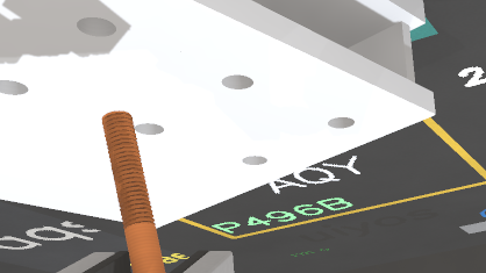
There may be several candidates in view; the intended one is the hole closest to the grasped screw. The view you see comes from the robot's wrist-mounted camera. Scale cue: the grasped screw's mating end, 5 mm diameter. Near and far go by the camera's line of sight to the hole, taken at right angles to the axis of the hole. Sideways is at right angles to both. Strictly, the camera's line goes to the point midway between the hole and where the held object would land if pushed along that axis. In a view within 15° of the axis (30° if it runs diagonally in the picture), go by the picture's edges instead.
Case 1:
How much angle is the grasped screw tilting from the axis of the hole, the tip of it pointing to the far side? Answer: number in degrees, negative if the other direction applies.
5.6
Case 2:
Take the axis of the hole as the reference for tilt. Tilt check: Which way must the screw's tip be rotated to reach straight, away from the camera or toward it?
The tip must be rotated 5.6° toward the camera.
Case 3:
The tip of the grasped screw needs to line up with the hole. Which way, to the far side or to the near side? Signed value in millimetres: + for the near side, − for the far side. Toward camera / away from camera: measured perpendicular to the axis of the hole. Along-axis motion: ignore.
2
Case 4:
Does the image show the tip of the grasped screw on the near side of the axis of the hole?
No
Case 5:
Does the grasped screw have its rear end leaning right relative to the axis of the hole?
Yes
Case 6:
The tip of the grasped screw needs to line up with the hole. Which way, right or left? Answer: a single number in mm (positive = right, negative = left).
-3
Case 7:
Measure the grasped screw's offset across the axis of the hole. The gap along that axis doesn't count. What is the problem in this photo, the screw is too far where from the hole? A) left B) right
B
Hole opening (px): (96, 27)
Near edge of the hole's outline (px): (96, 17)
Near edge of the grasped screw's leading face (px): (116, 110)
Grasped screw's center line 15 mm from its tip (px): (133, 196)
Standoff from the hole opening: 16 mm
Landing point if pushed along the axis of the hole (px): (116, 34)
